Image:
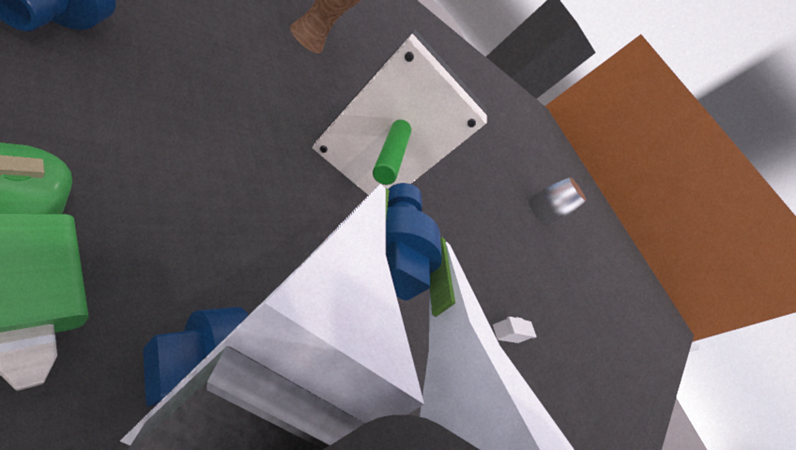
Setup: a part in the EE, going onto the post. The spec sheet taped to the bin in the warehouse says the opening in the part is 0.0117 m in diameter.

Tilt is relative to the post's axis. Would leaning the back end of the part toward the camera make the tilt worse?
No

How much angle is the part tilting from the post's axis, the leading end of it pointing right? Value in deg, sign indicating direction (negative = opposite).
-10

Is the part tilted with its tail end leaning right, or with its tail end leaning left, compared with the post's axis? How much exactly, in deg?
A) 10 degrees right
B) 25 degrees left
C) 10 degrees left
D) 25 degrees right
A

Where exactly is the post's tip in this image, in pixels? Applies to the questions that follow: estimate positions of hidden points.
[384, 175]

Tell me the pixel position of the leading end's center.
[403, 196]

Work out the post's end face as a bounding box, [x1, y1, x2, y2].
[373, 166, 394, 184]

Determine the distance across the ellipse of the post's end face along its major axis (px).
22

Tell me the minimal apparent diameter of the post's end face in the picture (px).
18

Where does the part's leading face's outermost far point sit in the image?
[398, 208]

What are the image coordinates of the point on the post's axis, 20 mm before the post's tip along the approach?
[374, 201]

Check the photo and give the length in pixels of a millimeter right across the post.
2.3

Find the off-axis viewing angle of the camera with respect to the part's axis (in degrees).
43

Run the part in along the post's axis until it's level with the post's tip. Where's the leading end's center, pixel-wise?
[407, 181]

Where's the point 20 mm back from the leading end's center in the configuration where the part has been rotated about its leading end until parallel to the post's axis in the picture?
[395, 226]
